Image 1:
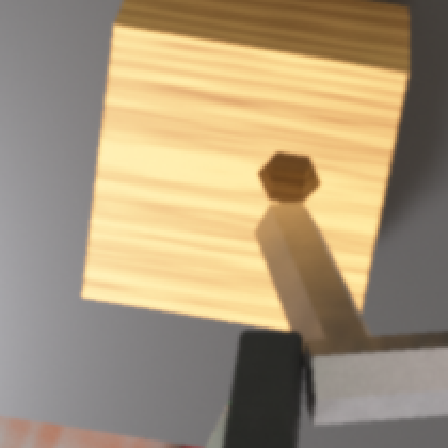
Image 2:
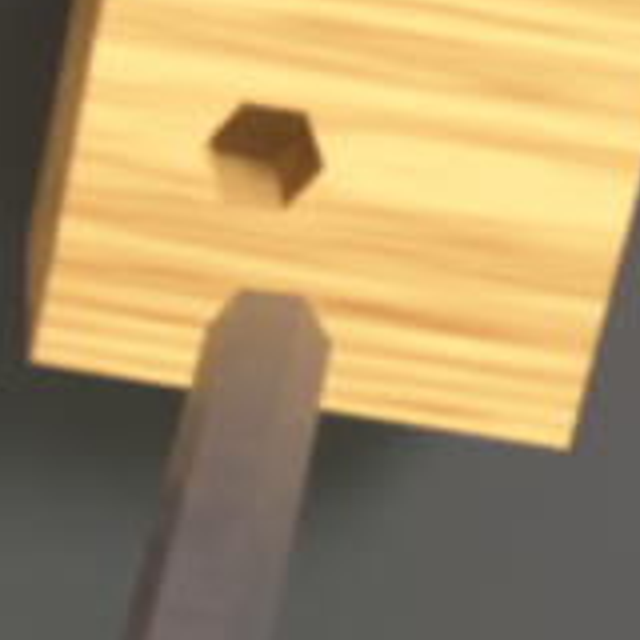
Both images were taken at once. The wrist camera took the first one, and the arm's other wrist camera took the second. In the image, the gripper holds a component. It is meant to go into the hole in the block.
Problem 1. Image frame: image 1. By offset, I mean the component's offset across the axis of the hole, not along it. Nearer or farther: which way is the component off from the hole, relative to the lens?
Nearer
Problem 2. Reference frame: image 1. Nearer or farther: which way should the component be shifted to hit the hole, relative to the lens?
Farther
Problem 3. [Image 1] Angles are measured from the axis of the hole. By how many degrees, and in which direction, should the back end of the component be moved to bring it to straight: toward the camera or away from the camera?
12.1°, away from the camera
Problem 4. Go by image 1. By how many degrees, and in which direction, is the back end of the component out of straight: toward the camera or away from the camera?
12.1°, toward the camera
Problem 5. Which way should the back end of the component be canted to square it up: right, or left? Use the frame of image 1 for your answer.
It should be canted left.
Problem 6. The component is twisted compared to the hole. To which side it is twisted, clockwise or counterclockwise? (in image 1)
Counterclockwise
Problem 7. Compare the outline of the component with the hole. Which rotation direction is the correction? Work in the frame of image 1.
Clockwise
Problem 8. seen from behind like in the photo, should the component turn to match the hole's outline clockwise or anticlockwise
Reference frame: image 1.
clockwise
